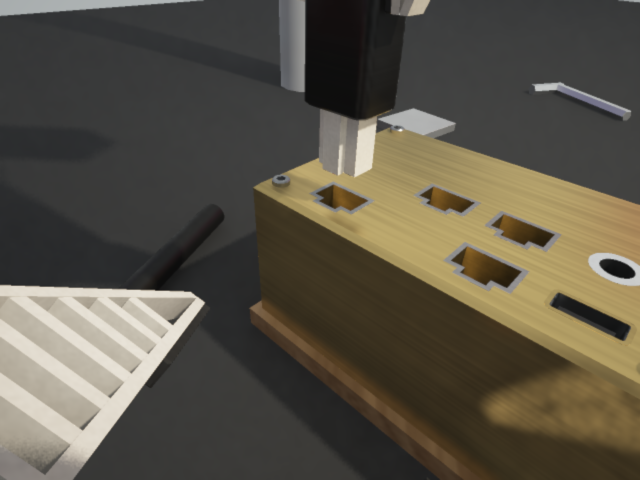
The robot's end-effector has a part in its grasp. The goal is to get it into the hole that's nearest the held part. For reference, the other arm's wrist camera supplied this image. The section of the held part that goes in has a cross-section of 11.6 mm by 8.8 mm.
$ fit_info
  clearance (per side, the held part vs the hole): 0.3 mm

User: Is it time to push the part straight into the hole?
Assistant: Yes. It's lined up and straight, so guide it straight in.
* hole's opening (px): (341, 197)
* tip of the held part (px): (344, 166)
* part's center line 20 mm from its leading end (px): (350, 83)
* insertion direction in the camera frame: [-0.02, 0.81, 0.58]
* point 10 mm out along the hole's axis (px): (343, 161)
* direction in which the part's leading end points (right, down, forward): [-0.02, 0.81, 0.58]
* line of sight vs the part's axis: 64.3°
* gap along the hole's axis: 0.009 m
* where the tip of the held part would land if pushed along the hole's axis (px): (342, 196)
